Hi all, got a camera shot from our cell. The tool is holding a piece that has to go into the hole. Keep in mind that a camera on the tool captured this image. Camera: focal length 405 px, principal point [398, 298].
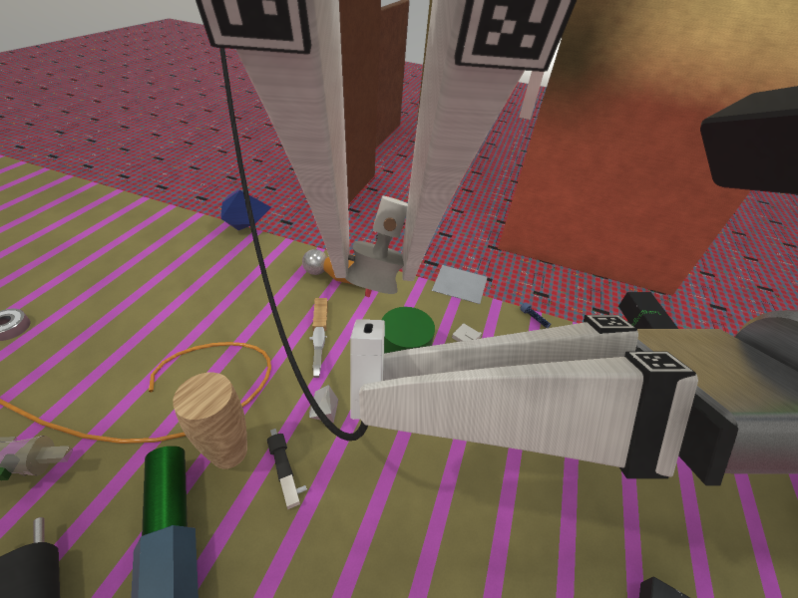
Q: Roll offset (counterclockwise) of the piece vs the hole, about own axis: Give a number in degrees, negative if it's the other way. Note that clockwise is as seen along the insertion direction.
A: 4
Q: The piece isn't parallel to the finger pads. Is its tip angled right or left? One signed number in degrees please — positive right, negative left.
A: -14
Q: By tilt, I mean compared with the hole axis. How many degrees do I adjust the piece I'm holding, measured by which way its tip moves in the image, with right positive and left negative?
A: 15°
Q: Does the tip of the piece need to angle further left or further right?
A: Further right
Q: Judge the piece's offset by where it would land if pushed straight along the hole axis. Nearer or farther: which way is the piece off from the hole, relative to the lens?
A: Farther
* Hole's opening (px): [368, 328]
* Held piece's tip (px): [367, 293]
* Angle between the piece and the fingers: 44°
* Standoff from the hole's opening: 10.7 mm
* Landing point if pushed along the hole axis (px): [367, 315]
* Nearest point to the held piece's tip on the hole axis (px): [368, 304]
